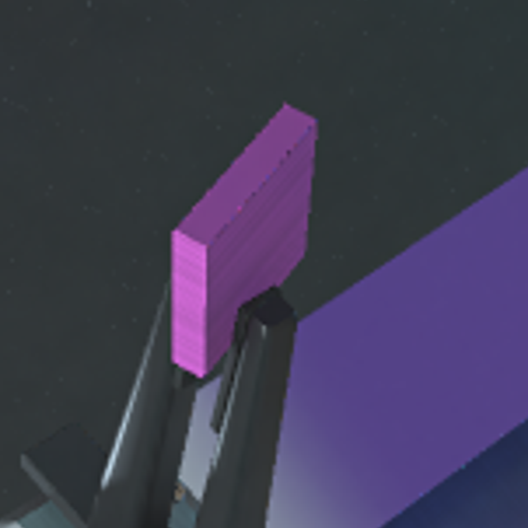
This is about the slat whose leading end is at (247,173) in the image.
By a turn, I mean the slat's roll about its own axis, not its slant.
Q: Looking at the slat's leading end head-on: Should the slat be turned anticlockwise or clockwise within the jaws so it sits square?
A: clockwise
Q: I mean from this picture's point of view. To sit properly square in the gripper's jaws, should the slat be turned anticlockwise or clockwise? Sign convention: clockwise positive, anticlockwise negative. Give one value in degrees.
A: 17
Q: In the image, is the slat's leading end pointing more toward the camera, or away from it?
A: toward
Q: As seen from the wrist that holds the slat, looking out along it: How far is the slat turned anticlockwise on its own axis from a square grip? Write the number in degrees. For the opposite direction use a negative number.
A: -17
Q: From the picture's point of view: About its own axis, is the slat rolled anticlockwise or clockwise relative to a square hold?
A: anticlockwise
